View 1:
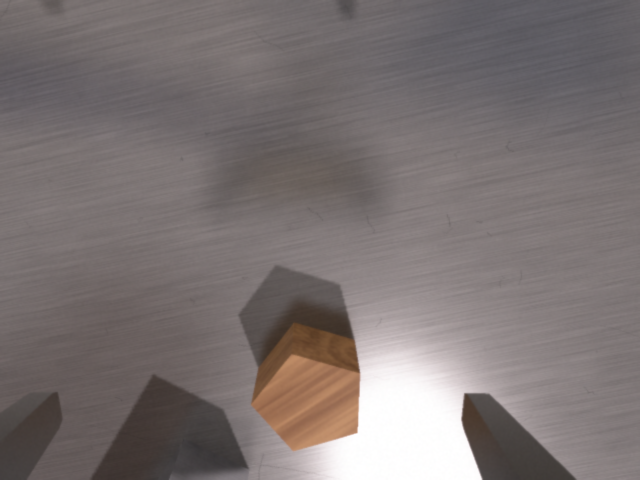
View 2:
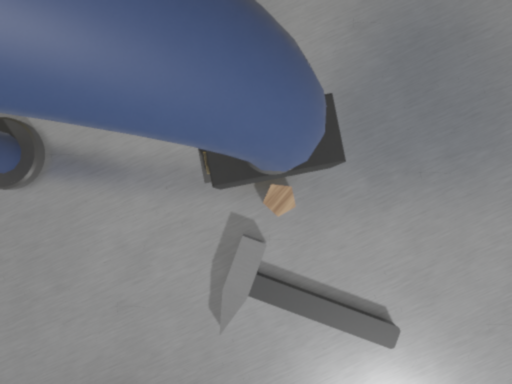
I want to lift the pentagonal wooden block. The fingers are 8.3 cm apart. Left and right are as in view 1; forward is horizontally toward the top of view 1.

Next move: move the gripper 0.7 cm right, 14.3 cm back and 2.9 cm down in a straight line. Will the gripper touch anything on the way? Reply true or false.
false
